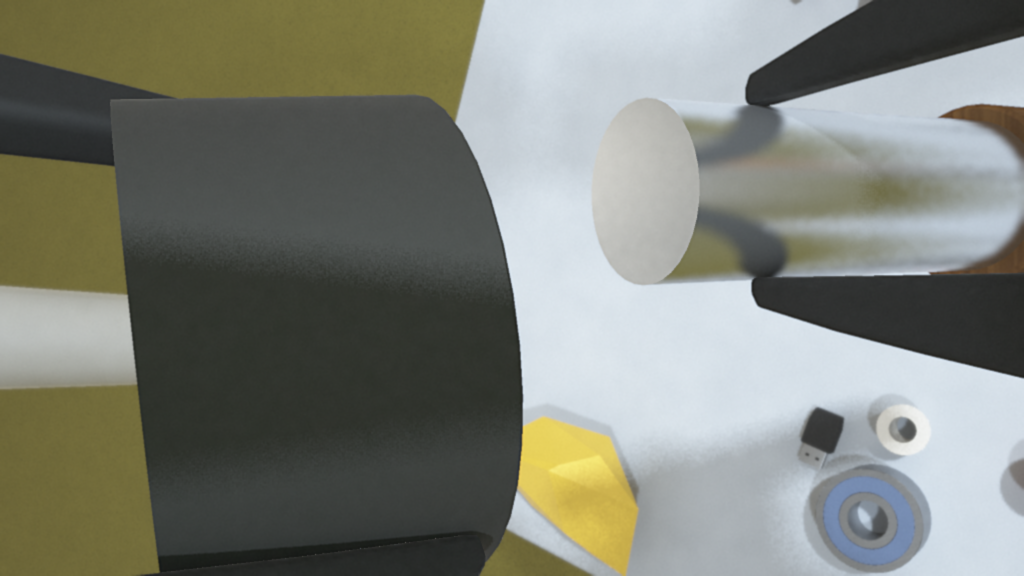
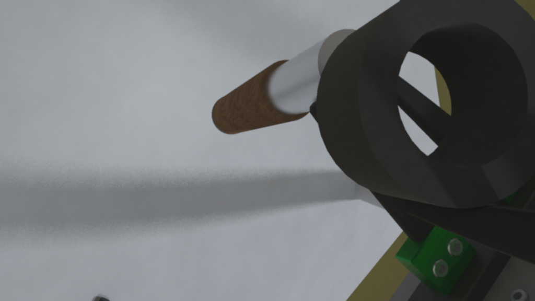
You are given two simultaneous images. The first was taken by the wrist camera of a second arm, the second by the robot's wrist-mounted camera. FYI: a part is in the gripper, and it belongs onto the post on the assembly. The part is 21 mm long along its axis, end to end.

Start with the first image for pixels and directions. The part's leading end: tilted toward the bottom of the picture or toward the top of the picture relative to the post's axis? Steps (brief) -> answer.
Leading end at x=430, y=330
20 mm back along its center line: x=157, y=365
If it were straight, that would be at x=157, y=348
The difference has a component of 18.2 px toward the bottom of the picture
At about 14.38 px/mm, that's 18.2 / 14.38 = 1.3 mm
Its rear end leans asin(1.3 / 20) = 4° that way, so its leading end points toward the top of the picture
Answer: Up
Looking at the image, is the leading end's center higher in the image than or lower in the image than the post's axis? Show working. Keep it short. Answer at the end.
Leading end at x=430, y=330, post at x=640, y=192
Gap along the axis ≈ 25.8 mm
Pushed straight on, it lands at x=693, y=313
Its miss has a component of 121.6 px toward the bottom of the picture
Scale that way ≈ 10.41 px/mm
Offset = 121.6 / 10.41 = 11.7 mm
Answer: Lower
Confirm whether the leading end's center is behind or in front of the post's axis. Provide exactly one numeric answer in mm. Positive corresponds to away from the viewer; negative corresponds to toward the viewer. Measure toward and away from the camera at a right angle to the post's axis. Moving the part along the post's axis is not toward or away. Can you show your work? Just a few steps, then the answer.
The first image: leading end at x=430, y=330, post at x=640, y=192
The second image: leading end at x=400, y=107, post at x=350, y=64
Let g be the gap along the axis, d the offset away from the first image's camera, and s the offset downward in the first image
s ≈ 11.7 mm
In the first image it looks 16.1 mm out along the axis: 0.82 g + 0.57 d - 0.05 s = 16.1
In the second image it looks 12.1 mm across the axis (down is positive): -0.91 d + 0.41 s = 12.1
Solving: g = 25.9 mm, d = -8.0 mm
Answer: -8.0
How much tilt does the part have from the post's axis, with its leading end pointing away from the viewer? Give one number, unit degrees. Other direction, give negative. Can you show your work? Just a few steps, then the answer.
If it were straight, the part would be seen about 69° from end-on
It's seen about 73° from end-on
Its rear end leans 73 - 69 = 4° away from the viewer, so its leading end points toward the viewer
Answer: -4
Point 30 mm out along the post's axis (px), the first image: x=345, y=189
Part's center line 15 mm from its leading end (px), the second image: x=442, y=99
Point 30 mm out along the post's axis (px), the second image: x=420, y=34
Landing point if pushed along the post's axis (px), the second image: x=344, y=117
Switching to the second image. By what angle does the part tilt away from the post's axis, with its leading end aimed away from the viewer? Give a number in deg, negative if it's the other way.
5
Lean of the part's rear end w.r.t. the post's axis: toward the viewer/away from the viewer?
Toward
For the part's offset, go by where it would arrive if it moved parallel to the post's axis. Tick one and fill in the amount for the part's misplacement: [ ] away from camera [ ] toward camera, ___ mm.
Toward camera, 6.0 mm
